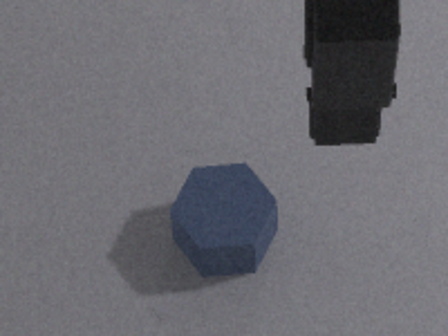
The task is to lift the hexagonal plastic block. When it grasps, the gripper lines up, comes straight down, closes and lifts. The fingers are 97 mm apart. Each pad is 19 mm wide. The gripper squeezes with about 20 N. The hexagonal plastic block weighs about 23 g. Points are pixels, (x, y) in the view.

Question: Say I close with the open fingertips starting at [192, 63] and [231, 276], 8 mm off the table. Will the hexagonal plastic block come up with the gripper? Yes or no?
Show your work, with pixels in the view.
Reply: Way in: clear.
The fingers overlap it by 15 mm from their tips.
Width at the pads: 34 mm
Once gripped, the pads press on it head-on.
Weight: about 23 g
Center of mass: [224, 220], 1 mm horizontally from the middle of where it's gripped
The pads can hold that.
Answer: Yes
